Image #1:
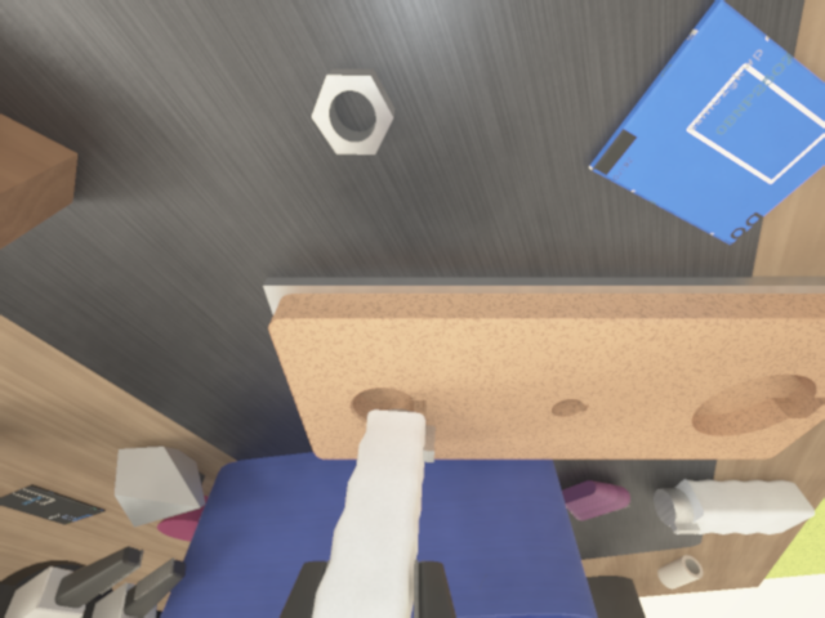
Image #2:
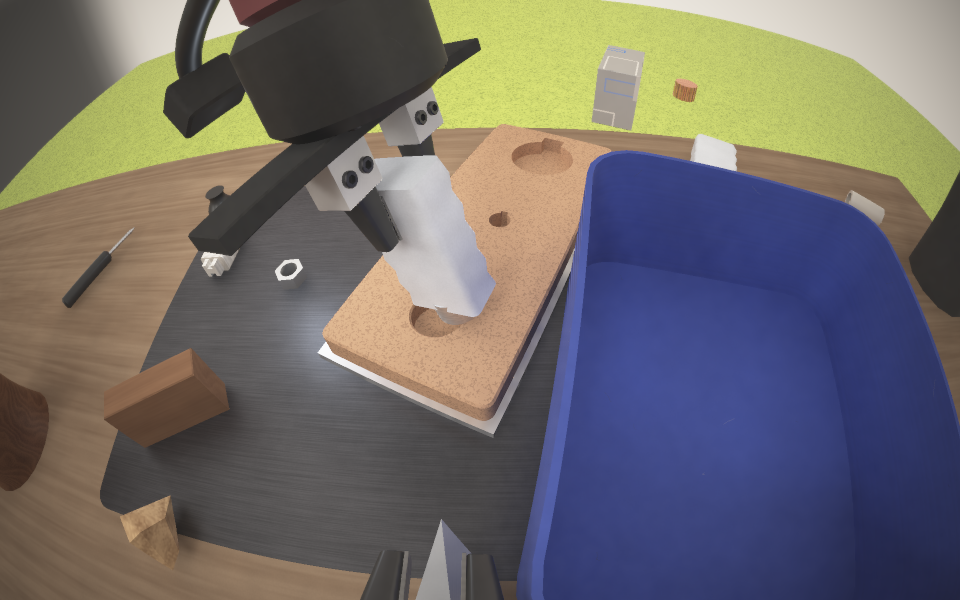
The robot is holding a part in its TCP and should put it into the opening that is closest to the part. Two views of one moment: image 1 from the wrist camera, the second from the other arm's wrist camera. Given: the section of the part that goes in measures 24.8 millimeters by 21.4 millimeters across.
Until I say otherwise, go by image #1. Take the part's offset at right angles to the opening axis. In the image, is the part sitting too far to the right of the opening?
Yes
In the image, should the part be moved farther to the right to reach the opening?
No
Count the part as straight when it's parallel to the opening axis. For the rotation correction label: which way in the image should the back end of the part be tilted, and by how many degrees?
Right, 6°
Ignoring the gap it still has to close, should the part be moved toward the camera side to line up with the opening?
Yes
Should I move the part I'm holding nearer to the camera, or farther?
I should move it nearer.
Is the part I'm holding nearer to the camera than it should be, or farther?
It's farther than it should be.
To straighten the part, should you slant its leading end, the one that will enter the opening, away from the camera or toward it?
toward
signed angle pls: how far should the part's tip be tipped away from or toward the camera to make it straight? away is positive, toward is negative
-14°
